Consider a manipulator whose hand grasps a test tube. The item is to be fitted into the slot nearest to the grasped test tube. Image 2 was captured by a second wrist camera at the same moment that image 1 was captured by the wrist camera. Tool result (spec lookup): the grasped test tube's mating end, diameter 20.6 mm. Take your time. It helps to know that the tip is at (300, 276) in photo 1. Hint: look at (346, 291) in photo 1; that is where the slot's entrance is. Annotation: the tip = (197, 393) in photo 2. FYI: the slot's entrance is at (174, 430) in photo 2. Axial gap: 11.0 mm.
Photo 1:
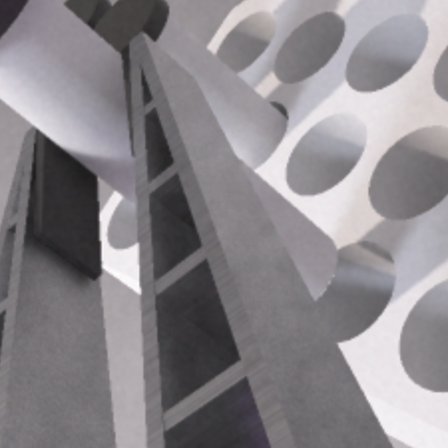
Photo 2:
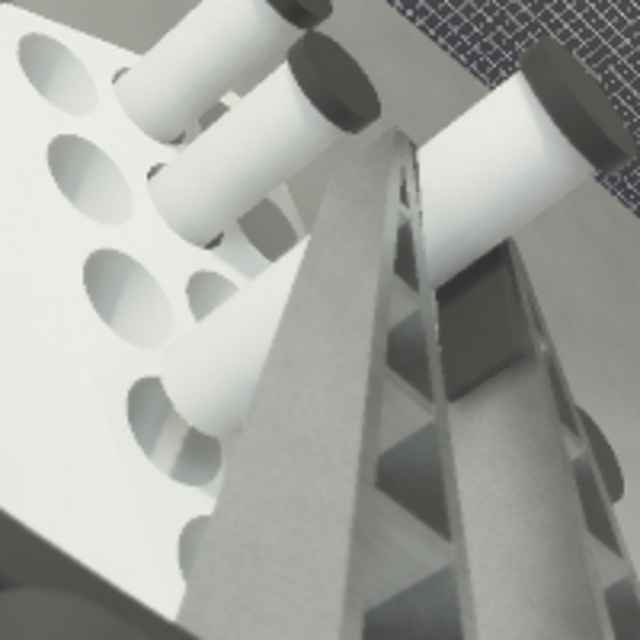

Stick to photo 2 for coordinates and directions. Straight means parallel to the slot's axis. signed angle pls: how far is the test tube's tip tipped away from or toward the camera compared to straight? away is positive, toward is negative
-2°
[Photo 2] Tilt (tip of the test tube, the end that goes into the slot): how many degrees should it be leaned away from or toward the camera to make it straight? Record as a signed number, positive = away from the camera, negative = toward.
2°
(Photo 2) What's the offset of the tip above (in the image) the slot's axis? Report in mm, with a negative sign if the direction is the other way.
3
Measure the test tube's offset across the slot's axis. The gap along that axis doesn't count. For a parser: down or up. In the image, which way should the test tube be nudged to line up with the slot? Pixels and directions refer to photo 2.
down
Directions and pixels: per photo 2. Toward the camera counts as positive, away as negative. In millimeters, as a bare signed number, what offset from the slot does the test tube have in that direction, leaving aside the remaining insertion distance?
2
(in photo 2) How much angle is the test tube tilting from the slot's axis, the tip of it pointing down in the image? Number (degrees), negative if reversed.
1
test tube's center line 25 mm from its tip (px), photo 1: (221, 210)
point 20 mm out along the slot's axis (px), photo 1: (286, 242)
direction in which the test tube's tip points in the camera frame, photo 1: [0.71, 0.60, 0.37]
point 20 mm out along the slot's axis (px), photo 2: (244, 380)
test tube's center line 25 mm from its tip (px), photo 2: (290, 323)
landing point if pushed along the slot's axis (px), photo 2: (160, 420)
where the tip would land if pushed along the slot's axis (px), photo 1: (332, 301)
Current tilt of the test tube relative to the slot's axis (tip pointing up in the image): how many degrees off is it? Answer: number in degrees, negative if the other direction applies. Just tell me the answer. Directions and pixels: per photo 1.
-1
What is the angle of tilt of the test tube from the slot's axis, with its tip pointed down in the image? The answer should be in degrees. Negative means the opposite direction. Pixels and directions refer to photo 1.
1
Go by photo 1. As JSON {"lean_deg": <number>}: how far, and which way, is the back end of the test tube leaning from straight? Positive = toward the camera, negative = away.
{"lean_deg": -2}
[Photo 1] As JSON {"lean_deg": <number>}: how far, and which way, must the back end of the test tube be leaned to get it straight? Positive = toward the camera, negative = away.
{"lean_deg": 2}
